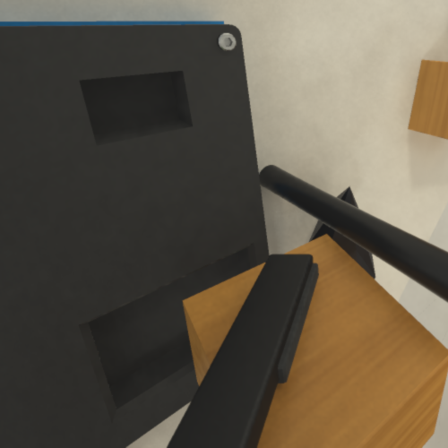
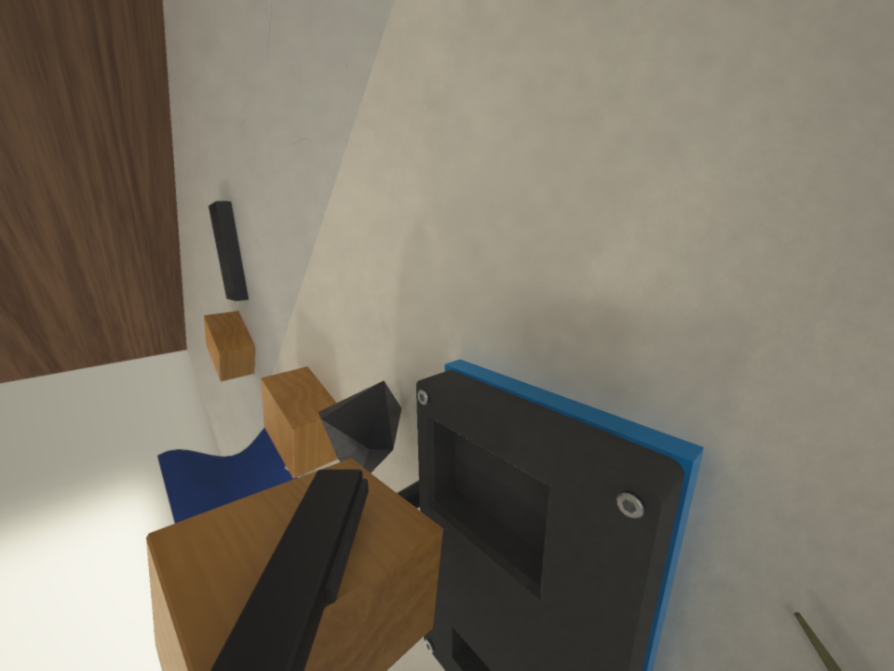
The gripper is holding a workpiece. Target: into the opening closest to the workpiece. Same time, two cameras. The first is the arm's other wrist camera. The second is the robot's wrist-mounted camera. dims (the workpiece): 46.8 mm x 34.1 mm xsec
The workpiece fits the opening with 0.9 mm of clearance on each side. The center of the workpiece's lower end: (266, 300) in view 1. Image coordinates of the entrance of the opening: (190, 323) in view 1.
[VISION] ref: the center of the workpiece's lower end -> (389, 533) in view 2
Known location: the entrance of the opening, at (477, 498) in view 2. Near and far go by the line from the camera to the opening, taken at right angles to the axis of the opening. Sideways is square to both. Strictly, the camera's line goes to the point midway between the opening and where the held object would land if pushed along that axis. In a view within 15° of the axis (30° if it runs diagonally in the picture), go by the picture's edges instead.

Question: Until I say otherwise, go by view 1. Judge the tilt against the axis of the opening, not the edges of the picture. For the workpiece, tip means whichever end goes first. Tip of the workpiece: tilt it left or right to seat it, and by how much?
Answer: Left by 6°

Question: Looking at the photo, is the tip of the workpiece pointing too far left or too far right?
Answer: It's pointing too far right.

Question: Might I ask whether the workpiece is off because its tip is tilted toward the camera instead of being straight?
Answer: Yes

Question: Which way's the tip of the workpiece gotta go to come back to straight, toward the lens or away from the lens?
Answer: Away

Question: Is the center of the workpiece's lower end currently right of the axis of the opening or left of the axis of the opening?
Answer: right

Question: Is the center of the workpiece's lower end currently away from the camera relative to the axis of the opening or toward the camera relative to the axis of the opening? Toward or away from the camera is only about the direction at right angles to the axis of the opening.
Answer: toward

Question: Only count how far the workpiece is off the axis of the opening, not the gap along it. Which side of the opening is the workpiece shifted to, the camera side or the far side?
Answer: The camera side, 6 mm.

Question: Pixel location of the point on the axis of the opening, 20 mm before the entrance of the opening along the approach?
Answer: (212, 358)

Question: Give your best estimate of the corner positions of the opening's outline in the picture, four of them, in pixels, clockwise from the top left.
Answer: (89, 326), (249, 249), (260, 322), (118, 414)

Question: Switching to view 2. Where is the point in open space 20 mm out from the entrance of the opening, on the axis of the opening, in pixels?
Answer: (430, 530)

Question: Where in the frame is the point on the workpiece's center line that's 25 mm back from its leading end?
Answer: (318, 575)

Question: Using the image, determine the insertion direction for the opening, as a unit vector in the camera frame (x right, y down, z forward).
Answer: [0.74, -0.20, 0.64]

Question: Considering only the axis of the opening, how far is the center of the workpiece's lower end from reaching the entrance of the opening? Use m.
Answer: 0.023 m

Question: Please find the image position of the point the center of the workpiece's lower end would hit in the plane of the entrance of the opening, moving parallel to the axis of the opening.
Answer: (441, 500)

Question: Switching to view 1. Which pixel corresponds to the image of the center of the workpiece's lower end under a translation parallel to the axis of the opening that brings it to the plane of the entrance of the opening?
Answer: (235, 269)

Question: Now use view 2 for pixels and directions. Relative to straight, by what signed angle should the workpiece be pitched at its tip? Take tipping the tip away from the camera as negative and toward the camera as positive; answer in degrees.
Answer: +8°

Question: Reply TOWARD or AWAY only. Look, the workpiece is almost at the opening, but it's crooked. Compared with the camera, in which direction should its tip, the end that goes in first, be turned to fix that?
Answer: TOWARD
